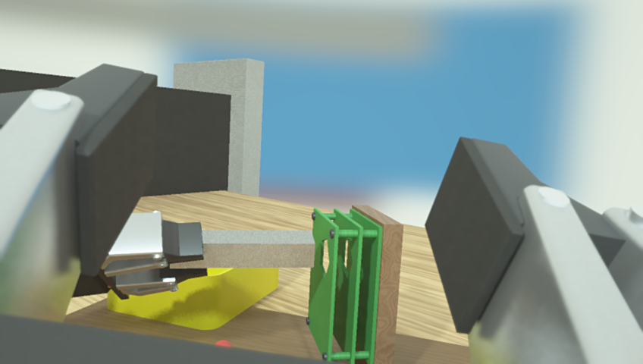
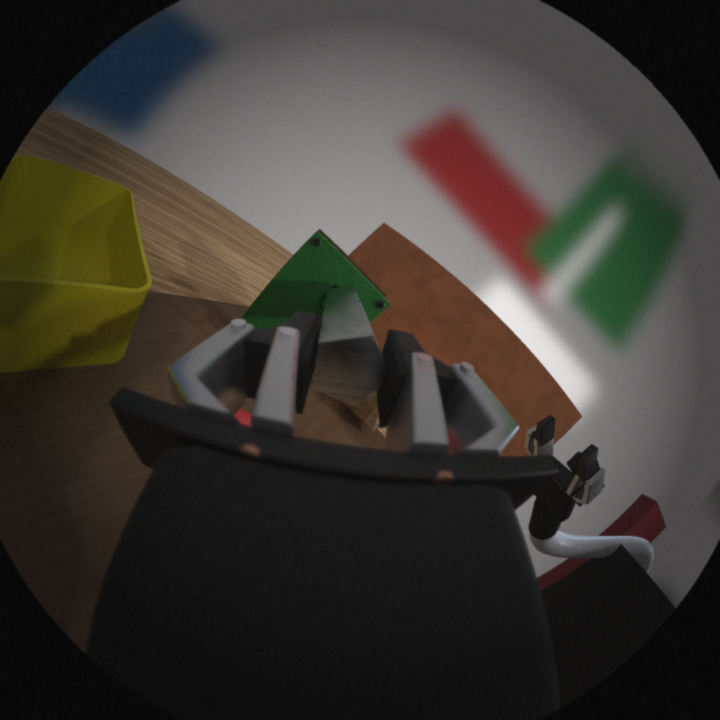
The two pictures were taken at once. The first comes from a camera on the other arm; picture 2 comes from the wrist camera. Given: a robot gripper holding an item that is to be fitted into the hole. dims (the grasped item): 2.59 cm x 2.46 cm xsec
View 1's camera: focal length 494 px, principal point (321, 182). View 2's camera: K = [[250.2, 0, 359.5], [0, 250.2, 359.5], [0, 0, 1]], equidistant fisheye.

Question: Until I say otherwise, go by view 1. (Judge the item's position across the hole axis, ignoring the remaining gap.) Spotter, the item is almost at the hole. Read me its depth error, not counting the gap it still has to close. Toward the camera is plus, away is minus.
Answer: +1.3 mm

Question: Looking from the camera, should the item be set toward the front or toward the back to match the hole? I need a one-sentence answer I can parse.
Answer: It should be set toward the back.
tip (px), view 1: (311, 250)
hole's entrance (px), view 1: (324, 257)
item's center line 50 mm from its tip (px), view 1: (236, 250)
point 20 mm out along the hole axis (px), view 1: (295, 257)
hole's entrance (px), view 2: (337, 304)
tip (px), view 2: (342, 303)
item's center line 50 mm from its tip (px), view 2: (345, 328)
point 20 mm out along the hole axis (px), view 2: (337, 312)
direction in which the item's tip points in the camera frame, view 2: [-0.09, -0.44, 0.89]
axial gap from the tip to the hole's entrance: 9.3 mm
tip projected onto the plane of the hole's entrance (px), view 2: (342, 300)
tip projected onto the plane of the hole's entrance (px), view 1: (324, 250)
